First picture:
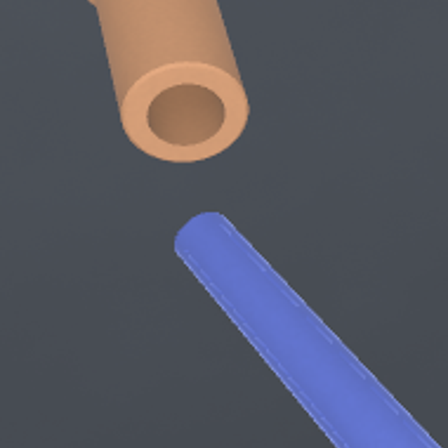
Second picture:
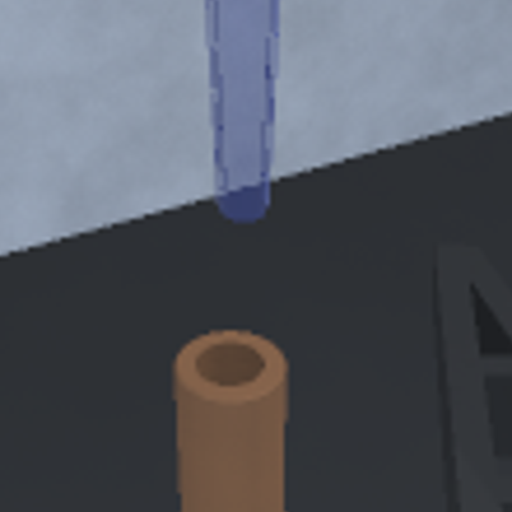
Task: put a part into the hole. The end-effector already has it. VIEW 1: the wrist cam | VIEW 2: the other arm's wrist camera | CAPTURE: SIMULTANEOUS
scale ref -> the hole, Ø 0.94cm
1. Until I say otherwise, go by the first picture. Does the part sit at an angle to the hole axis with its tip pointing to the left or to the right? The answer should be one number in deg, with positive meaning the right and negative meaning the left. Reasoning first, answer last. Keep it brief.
Tip at (201, 235)
30 mm back along its center line: (356, 412)
If it were straight, that would be at (251, 433)
The difference has a component of 108.3 px to the right
At about 10.09 px/mm, that's 108.3 / 10.09 = 10.7 mm
Its tail end leans asin(10.7 / 30) = 21° that way, so its tip points to the left
So: -21

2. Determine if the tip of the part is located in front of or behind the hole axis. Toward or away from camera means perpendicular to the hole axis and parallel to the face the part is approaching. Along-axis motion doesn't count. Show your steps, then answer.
The first picture: tip at (201, 235), hole at (186, 115)
The second picture: tip at (243, 200), hole at (230, 363)
Let g be the gap along the axis, d the offset away from the first picture's camera, and s the offset to the right in the first picture
s ≈ -1.8 mm
In the first picture it looks 13.1 mm out along the axis: 0.61 g + 0.79 d + 0.01 s = 13.1
In the second picture it looks 20.7 mm out along the axis: 0.77 g - 0.18 d - 0.61 s = 20.7
Solving: g = 24.9 mm, d = -2.6 mm
So: in front

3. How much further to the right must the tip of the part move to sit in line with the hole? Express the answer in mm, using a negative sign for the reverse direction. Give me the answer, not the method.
1.8

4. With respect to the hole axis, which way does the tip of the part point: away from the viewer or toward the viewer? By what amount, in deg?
toward, 7°

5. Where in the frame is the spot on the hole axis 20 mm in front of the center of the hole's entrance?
(214, 220)

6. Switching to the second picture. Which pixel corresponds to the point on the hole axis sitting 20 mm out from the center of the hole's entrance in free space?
(228, 243)

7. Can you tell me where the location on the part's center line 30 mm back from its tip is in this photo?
(242, 46)

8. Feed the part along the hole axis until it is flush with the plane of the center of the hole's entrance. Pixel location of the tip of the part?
(244, 352)

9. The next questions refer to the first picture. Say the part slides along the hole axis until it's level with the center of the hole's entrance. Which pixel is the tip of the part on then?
(167, 101)

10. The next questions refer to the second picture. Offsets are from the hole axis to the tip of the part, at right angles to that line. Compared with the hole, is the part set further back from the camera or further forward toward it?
Further back
